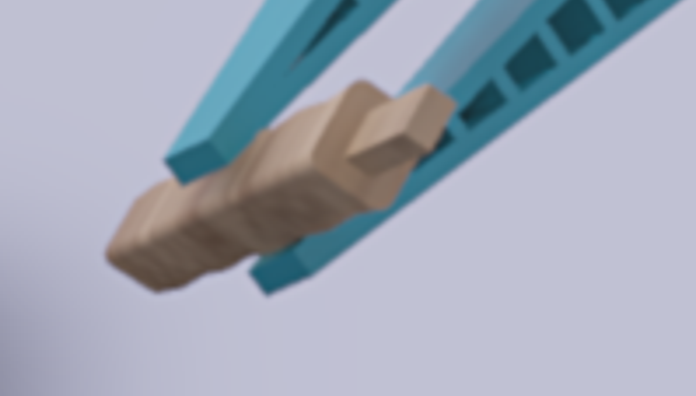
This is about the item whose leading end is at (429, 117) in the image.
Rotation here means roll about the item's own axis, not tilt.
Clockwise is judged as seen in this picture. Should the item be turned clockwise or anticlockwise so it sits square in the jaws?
clockwise
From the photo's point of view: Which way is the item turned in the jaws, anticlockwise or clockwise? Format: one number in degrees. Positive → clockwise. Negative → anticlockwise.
-18
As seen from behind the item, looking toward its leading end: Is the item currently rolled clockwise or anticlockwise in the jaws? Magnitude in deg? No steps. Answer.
18° clockwise
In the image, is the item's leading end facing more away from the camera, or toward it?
toward
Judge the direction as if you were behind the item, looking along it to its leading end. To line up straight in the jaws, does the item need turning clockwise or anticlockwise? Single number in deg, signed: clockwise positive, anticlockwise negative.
-18
